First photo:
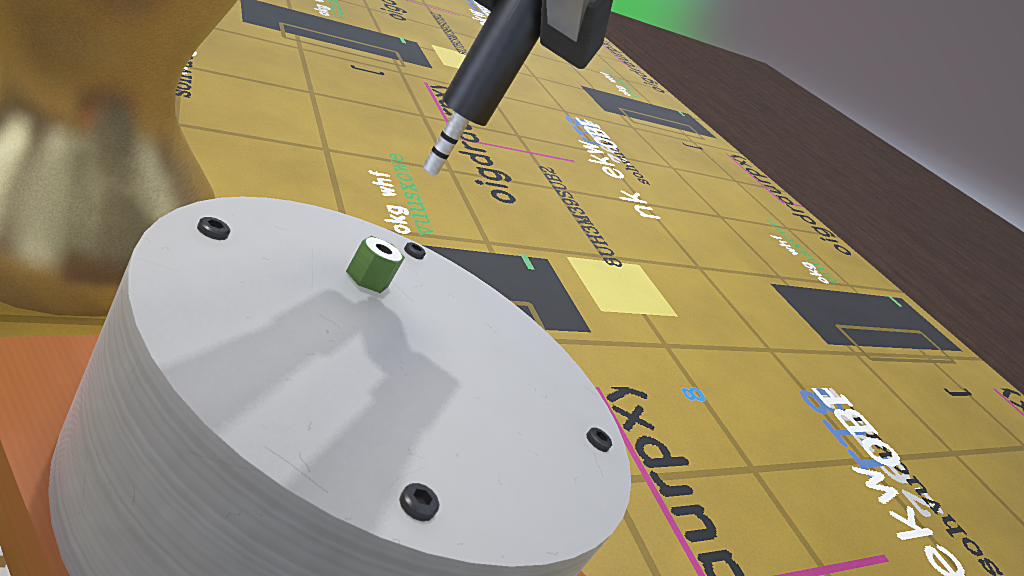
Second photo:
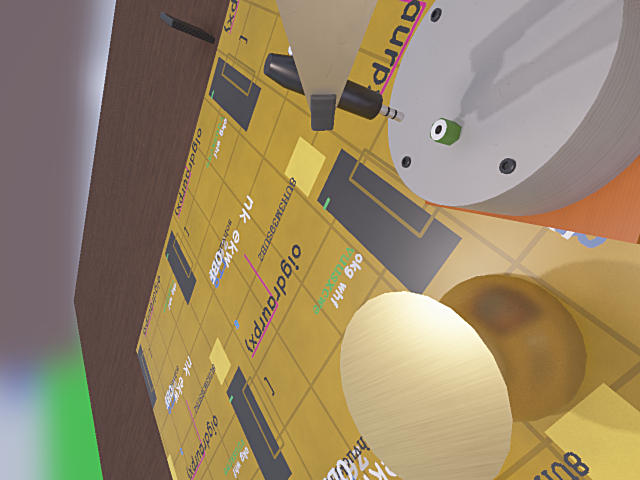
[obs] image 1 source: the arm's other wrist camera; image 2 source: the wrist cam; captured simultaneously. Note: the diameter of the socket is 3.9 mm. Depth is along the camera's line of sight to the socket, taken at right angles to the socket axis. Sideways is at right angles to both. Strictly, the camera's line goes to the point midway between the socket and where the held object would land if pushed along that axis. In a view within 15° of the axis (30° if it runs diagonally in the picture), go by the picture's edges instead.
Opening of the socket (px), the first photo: (384, 249)
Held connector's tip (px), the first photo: (429, 171)
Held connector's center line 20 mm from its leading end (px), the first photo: (480, 83)
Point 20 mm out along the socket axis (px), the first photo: (429, 167)
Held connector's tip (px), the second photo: (402, 117)
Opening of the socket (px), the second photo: (438, 129)
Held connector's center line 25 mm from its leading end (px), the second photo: (349, 96)
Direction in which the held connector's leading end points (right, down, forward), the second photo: [0.86, 0.12, 0.50]
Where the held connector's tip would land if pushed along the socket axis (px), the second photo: (438, 128)
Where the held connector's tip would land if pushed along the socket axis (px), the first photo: (385, 250)
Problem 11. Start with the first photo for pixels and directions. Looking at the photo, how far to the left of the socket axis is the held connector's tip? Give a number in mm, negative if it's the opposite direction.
-0.3
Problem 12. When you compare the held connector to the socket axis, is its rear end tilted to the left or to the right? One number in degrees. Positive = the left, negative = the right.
-1
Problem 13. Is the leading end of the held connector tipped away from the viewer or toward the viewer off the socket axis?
Away
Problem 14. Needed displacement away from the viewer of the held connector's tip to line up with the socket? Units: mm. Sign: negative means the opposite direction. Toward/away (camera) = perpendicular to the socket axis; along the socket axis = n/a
0.4
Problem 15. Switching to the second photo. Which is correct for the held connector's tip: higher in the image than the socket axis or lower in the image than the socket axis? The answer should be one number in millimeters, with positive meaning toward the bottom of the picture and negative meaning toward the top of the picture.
-0.5
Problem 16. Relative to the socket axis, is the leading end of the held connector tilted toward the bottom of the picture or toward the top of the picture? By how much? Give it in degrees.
4 degrees down
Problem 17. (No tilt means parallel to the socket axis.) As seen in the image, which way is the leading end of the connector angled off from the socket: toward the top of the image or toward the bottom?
bottom
